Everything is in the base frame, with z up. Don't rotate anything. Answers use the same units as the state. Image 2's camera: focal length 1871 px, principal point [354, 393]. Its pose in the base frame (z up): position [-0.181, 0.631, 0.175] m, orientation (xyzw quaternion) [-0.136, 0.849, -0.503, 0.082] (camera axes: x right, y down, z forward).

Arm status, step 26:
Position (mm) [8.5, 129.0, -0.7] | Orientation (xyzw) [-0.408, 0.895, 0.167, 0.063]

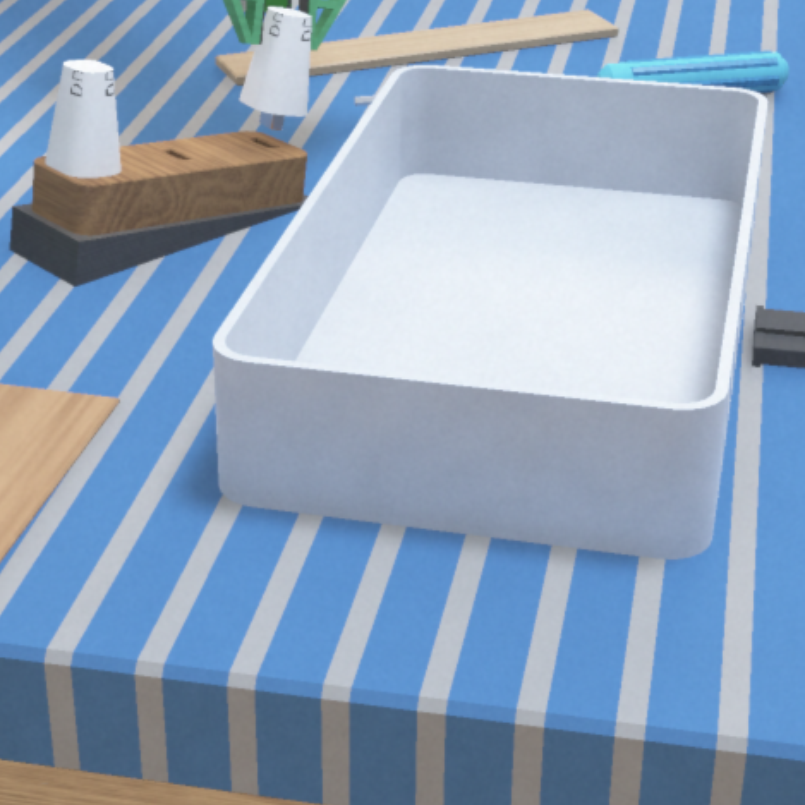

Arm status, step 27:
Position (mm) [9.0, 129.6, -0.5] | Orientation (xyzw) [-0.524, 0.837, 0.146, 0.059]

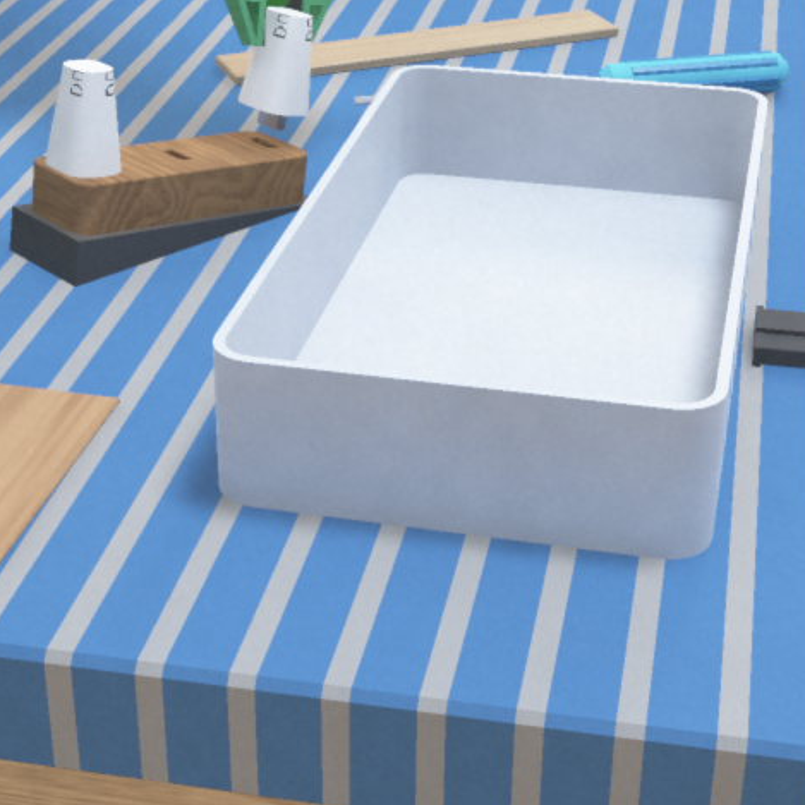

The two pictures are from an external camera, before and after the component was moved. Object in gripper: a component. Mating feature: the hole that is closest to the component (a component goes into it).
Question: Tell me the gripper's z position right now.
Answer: -0.5
